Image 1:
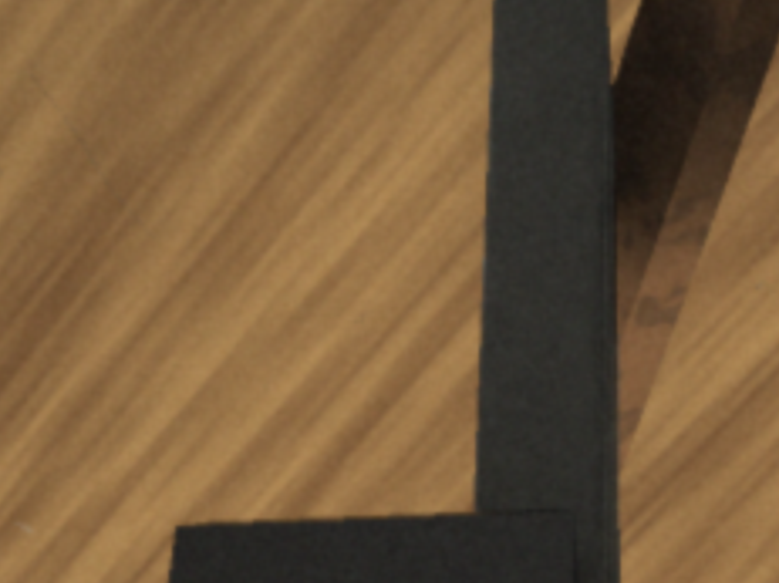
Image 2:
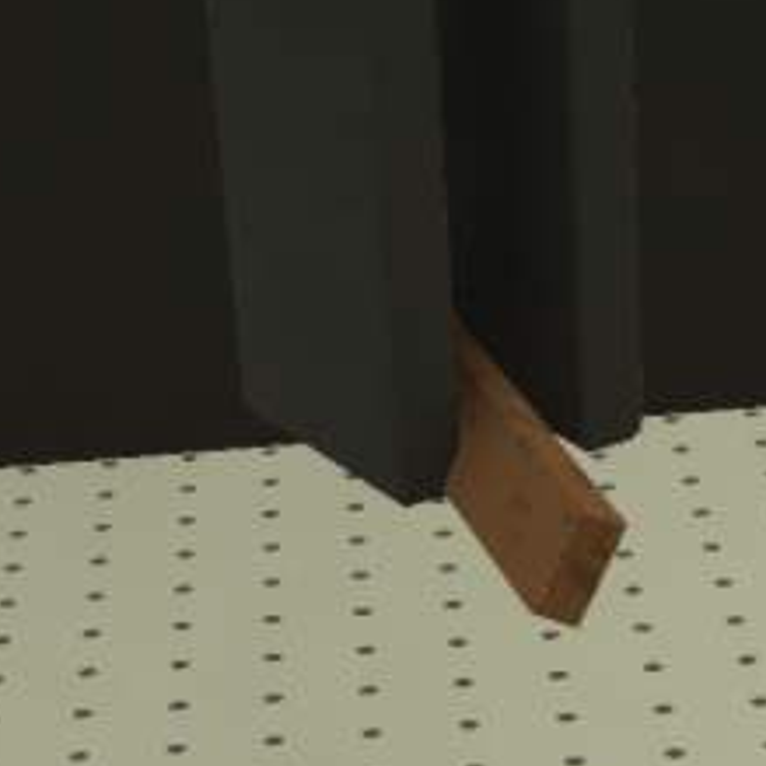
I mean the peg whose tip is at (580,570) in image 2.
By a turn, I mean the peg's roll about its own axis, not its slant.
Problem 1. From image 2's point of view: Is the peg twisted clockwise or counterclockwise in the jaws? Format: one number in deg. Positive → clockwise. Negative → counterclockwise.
28
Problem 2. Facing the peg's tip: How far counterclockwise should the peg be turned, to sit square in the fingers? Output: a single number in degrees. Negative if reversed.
28
